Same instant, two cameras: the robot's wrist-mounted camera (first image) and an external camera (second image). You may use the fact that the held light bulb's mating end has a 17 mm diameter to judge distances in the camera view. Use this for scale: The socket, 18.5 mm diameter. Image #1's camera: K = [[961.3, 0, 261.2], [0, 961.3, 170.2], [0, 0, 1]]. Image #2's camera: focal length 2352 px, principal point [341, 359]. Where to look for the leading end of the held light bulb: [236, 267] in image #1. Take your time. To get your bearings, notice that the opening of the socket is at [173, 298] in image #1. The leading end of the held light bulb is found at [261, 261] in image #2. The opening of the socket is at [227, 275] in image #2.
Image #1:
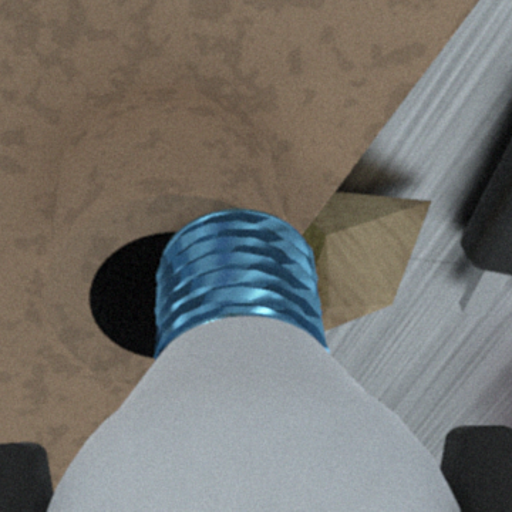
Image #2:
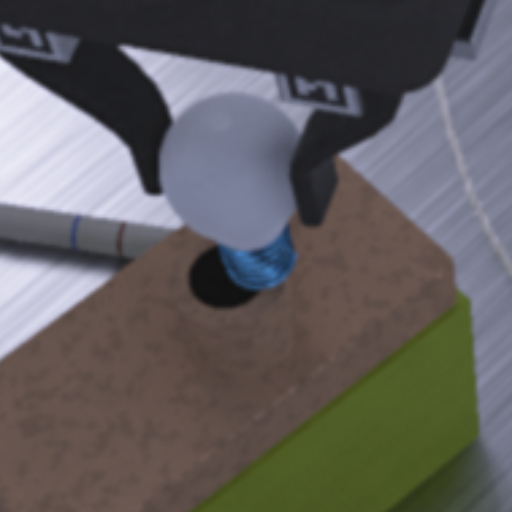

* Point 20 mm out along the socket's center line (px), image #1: [179, 437]
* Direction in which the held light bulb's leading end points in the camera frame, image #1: [-0.06, -0.56, 0.83]
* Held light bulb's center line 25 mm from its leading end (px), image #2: [243, 198]
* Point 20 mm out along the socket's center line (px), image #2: [216, 226]
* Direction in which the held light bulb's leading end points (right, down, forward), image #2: [0.13, 0.52, 0.84]
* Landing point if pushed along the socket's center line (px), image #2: [262, 264]
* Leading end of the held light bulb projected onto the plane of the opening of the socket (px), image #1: [235, 258]
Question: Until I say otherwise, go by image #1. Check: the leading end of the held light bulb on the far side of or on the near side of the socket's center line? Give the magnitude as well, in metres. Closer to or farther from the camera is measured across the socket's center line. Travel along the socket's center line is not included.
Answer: 0.0048 m to the near side
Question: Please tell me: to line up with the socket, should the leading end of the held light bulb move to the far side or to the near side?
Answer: Far side
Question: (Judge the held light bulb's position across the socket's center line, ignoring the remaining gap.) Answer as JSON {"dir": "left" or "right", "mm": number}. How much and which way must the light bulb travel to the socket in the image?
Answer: {"dir": "left", "mm": 7.1}
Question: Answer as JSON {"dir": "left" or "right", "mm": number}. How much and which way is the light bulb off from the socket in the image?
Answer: {"dir": "right", "mm": 7.1}
